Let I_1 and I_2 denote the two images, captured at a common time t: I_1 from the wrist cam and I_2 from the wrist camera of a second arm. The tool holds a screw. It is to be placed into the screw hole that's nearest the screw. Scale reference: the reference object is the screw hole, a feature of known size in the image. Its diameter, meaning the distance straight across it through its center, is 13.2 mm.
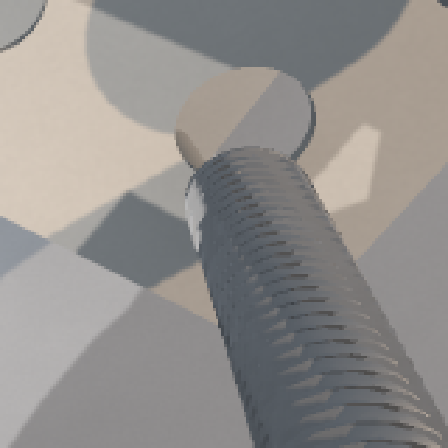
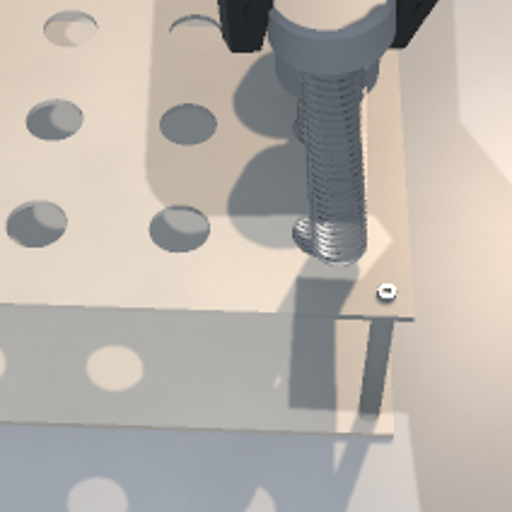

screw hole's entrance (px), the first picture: [244, 126]
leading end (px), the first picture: [246, 196]
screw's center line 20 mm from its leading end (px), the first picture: [281, 282]
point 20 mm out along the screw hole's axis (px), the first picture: [303, 202]
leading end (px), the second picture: [339, 244]
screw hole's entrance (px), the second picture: [322, 233]
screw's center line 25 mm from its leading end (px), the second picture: [336, 170]
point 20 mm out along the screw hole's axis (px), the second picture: [328, 172]
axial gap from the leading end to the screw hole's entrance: 3.6 mm
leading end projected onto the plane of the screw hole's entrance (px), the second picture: [338, 255]
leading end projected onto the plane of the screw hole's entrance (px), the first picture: [237, 183]
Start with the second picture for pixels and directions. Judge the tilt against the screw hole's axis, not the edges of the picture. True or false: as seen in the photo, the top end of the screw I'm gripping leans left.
True
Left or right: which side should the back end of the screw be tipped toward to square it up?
Right
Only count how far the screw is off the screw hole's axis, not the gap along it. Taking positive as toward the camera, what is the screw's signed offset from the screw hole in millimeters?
+5.4 mm
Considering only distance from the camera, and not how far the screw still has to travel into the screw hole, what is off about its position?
It is too close to the camera
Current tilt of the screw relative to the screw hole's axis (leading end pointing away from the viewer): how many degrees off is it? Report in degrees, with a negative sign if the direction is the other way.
+3
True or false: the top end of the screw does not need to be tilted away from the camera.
False
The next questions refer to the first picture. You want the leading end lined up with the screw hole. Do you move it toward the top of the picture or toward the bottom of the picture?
up
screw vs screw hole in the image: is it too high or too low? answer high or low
low
